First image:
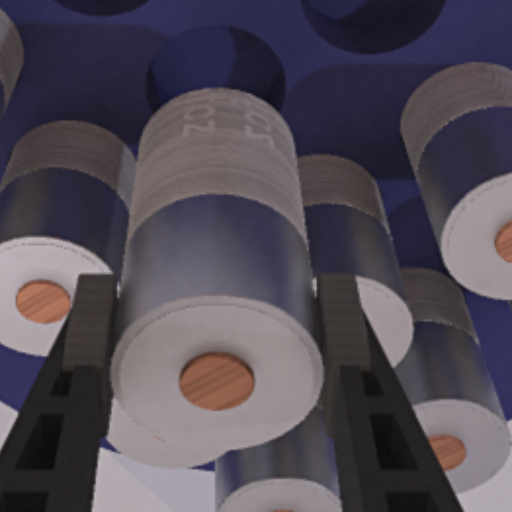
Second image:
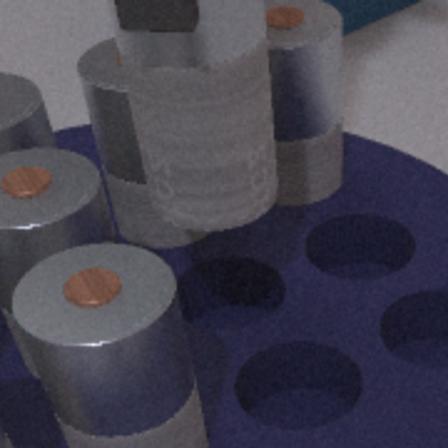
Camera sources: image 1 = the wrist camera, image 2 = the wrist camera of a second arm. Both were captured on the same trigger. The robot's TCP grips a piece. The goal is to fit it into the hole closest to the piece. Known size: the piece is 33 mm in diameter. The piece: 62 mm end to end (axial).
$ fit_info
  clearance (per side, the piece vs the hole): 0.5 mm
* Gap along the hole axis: 29 mm
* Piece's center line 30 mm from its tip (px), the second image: [195, 64]

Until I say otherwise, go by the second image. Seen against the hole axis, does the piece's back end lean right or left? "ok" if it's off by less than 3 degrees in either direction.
ok
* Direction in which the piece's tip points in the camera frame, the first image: [0.00, -0.45, 0.89]
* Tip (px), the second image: [214, 194]
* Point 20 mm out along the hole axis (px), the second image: [218, 226]
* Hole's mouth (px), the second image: [227, 292]

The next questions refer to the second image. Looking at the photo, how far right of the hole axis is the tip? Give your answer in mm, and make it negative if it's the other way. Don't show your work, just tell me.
0
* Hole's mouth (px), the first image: [215, 88]

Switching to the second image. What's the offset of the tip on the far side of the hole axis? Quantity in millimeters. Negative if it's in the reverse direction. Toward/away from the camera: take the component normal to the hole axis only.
0
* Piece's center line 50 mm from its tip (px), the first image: [216, 325]
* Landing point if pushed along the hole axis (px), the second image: [228, 292]
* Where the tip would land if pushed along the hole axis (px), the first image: [217, 87]
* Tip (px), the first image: [216, 154]
